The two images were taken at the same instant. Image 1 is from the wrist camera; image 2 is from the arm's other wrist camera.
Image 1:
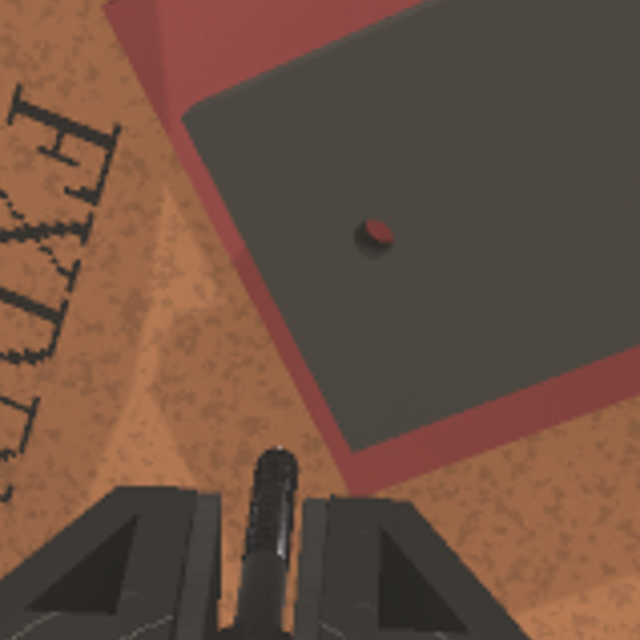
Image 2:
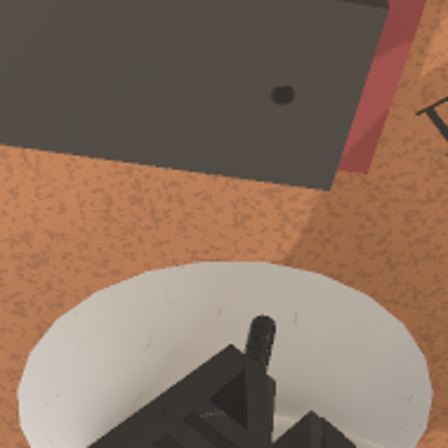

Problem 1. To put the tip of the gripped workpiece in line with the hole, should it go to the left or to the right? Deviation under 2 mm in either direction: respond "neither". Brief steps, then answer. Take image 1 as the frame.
Tip at [277, 466], hole at [373, 239]
Gap along the axis ≈ 45.0 mm
Pushed straight in, it lands at [426, 233]
Its miss has a component of 53.1 px to the right
Scale that way ≈ 11.57 px/mm
Offset = 53.1 / 11.57 = 4.6 mm
Answer: left
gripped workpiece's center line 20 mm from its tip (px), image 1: [259, 617]
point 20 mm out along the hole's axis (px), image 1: [310, 330]
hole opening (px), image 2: [282, 94]
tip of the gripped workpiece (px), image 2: [263, 325]
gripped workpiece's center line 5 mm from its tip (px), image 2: [257, 353]
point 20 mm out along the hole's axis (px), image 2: [289, 190]
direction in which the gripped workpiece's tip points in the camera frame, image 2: [0.14, -0.48, 0.87]
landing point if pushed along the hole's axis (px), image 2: [252, 83]
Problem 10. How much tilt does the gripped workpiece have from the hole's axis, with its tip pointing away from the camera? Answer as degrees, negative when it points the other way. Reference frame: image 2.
8
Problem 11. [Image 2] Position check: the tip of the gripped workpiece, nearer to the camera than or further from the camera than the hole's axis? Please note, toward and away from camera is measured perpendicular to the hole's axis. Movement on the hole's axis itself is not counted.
nearer
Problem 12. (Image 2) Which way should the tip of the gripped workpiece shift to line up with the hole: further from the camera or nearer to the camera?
further
